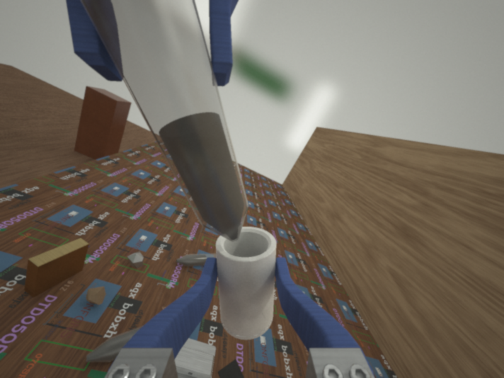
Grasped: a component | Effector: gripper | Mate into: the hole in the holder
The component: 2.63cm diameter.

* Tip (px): (233, 236)
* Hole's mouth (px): (246, 241)
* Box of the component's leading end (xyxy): [228, 232, 239, 241]
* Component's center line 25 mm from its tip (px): (222, 207)
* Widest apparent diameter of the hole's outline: 45 px
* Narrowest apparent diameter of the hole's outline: 26 px
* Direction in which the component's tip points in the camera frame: [0.17, 0.76, 0.62]
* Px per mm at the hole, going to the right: 1.6
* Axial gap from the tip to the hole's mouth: 6.8 mm
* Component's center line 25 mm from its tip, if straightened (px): (232, 196)
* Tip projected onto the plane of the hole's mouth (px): (234, 246)
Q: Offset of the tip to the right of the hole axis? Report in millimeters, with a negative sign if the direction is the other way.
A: -7.4
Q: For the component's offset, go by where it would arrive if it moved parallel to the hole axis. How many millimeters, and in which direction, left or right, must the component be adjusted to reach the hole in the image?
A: 7.4 mm, right
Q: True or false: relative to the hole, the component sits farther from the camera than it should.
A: False
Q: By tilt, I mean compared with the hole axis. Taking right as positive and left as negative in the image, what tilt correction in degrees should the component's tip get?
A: -12°
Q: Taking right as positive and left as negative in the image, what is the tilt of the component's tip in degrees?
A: 12°
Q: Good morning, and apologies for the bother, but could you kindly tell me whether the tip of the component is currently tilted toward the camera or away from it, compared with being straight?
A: Away
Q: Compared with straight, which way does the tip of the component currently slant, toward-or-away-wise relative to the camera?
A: Away from the camera
